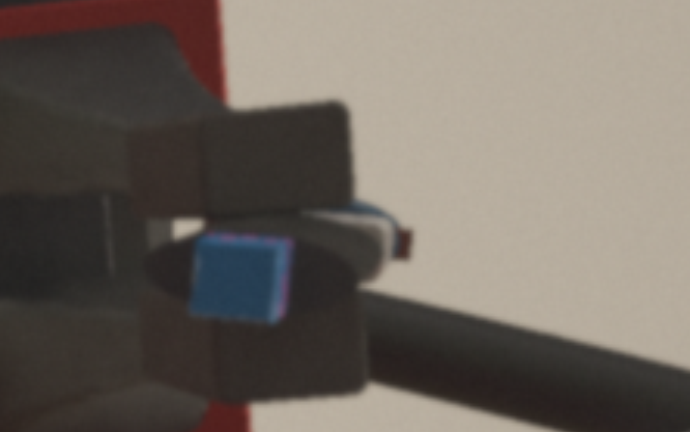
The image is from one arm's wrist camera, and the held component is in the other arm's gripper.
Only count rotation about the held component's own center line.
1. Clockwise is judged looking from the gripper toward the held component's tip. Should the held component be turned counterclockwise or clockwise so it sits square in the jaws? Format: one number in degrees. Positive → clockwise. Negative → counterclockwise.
9
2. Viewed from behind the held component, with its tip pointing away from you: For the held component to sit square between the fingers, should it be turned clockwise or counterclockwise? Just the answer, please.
Clockwise
